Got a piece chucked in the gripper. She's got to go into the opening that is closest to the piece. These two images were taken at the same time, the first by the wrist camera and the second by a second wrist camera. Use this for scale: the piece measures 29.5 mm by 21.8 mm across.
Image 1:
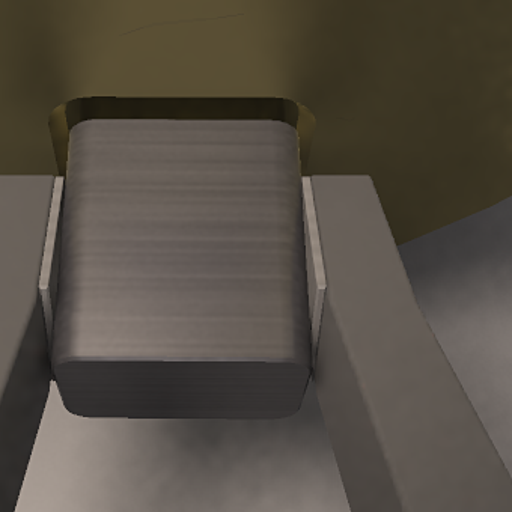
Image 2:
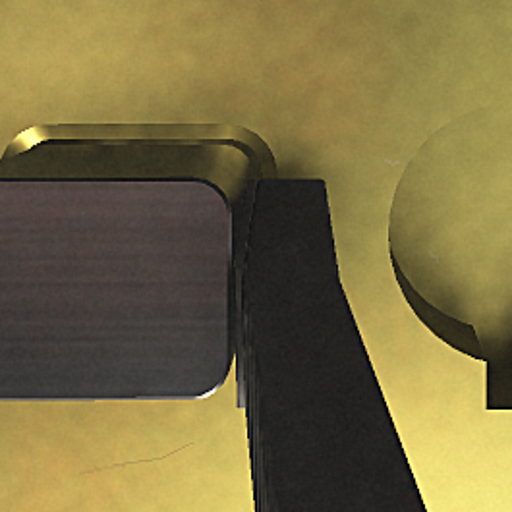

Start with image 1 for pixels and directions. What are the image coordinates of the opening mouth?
(182, 154)
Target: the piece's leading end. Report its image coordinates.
(183, 163)
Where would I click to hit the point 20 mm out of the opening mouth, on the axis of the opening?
(181, 289)
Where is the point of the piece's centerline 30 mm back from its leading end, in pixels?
(182, 376)
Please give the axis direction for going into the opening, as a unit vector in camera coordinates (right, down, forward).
[0.00, -0.86, 0.51]
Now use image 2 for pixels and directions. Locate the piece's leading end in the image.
(133, 234)
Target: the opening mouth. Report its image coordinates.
(137, 233)
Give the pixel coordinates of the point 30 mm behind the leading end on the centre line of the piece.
(85, 285)
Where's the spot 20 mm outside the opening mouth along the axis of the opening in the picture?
(107, 265)
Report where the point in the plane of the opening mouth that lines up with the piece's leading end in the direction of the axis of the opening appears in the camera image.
(134, 232)
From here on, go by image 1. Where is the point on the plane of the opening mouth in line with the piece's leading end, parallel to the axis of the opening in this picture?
(183, 155)
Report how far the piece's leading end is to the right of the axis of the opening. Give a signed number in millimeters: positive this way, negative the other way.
+0.3
